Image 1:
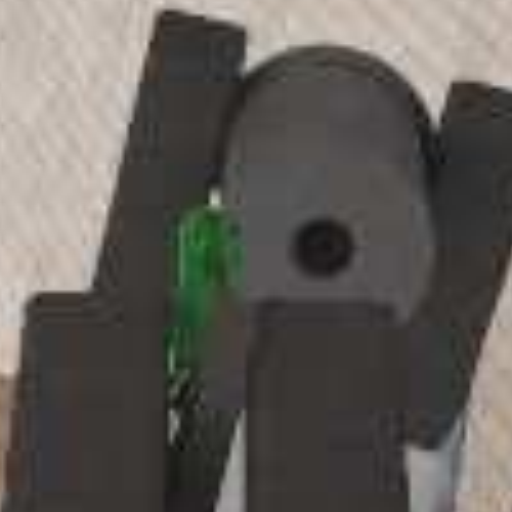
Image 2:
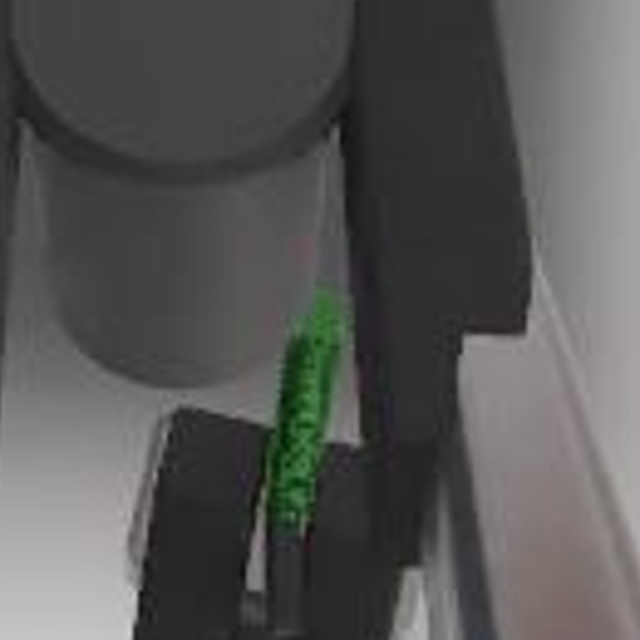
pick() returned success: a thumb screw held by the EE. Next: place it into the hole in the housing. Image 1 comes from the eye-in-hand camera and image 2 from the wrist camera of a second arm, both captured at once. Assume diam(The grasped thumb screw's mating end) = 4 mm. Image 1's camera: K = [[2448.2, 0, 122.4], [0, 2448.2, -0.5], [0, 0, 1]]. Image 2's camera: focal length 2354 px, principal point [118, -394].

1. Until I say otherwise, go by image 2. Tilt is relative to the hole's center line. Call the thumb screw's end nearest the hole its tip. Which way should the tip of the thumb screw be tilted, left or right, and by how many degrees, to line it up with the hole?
Left, 2 degrees
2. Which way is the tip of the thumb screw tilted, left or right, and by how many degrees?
Right, 2 degrees
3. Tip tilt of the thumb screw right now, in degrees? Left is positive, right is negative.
-2°
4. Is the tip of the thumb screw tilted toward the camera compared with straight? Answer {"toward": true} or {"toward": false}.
{"toward": true}
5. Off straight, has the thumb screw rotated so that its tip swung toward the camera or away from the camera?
Toward the camera
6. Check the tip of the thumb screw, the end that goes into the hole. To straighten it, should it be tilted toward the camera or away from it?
Away from it
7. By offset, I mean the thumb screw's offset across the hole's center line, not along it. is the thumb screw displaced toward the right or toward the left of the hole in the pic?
toward the right
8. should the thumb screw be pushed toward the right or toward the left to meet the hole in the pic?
toward the left
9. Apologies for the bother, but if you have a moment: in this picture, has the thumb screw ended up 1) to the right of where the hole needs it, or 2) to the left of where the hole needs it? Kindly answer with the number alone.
1
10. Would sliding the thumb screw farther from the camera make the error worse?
Yes
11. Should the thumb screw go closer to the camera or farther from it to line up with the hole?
Closer
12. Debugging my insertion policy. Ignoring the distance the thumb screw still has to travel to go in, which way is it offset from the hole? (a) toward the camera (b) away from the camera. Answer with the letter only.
b
